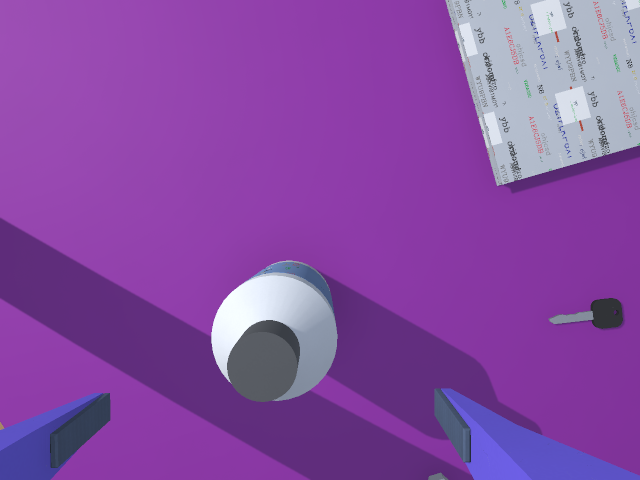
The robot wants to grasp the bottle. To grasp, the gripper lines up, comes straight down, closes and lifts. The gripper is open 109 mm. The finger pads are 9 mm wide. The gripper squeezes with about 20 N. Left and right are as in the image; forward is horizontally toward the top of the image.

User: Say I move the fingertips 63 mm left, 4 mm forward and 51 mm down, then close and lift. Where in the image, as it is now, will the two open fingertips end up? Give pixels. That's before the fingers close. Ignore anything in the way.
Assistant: (20, 354) and (264, 350)

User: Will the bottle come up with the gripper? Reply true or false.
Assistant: false

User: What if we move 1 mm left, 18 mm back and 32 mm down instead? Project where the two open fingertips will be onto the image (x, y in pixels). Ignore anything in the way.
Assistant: (144, 419) and (412, 416)

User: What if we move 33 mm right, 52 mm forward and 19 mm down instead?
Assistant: (220, 249) and (511, 245)
